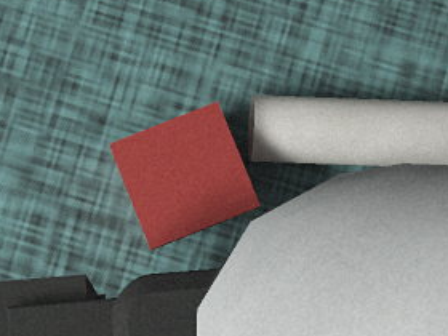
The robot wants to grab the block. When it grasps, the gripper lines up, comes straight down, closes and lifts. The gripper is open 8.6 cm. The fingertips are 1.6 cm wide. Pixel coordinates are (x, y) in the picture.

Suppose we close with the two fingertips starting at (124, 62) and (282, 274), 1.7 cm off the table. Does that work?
Yes
